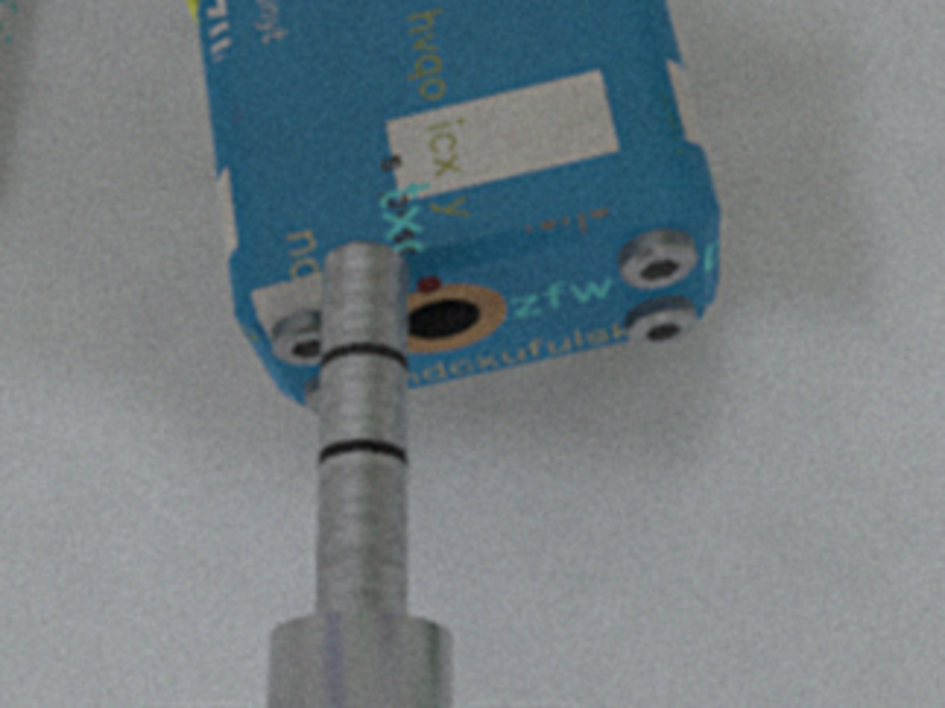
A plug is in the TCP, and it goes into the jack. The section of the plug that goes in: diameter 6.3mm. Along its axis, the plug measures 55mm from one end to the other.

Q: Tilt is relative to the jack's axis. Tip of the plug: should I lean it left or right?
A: Left.
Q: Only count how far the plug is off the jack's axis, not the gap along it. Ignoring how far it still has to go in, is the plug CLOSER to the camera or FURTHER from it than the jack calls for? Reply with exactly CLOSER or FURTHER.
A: CLOSER
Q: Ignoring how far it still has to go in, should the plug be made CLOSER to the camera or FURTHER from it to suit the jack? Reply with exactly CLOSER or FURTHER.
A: FURTHER
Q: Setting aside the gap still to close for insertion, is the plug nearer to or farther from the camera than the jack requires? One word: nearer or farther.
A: nearer
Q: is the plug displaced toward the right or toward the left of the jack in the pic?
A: toward the left
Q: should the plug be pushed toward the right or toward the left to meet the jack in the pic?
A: toward the right
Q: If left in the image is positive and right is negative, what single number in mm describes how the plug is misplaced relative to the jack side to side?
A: +5.0 mm
